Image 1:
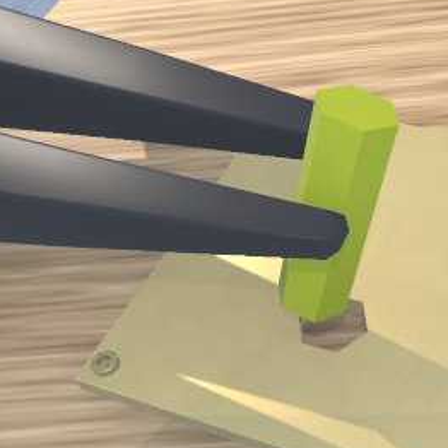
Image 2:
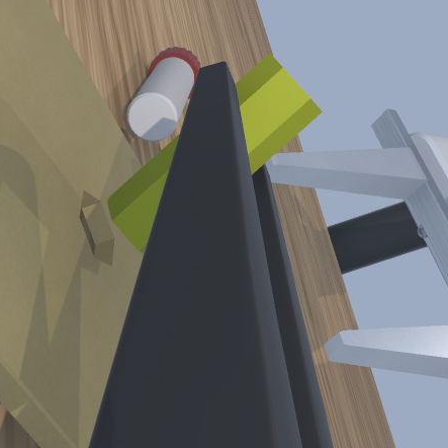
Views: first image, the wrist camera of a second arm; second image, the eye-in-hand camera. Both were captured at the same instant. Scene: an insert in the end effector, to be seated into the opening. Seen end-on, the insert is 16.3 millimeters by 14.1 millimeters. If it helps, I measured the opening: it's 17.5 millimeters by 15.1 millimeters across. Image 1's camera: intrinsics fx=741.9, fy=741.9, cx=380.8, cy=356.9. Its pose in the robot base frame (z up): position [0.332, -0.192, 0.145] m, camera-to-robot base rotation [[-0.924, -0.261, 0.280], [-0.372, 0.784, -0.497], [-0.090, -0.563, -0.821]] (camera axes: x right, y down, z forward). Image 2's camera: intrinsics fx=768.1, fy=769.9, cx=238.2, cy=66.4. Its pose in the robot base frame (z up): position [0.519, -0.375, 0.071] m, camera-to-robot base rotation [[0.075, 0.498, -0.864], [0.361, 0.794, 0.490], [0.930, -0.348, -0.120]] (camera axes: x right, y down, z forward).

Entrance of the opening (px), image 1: (332, 322)
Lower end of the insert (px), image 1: (311, 296)
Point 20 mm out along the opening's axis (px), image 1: (318, 263)
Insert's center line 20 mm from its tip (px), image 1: (329, 224)
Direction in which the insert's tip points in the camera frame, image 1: [-0.24, 0.68, 0.69]
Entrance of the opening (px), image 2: (97, 228)
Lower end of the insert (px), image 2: (132, 228)
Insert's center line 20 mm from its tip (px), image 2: (203, 165)
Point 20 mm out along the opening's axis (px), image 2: (183, 197)
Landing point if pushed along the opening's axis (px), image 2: (97, 241)
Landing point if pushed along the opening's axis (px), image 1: (317, 319)
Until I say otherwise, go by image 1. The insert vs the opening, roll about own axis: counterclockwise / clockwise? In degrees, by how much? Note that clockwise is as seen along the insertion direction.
0°
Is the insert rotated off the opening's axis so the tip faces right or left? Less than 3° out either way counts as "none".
Left
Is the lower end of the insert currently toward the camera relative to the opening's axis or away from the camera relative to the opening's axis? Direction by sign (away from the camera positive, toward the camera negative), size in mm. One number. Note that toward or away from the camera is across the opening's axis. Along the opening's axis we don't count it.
1.9
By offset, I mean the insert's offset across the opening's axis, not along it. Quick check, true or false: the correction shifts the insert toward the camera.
True
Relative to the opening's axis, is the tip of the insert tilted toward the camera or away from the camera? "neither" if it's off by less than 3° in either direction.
Toward
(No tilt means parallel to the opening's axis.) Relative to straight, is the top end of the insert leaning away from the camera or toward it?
It leans 5 degrees away from the camera.
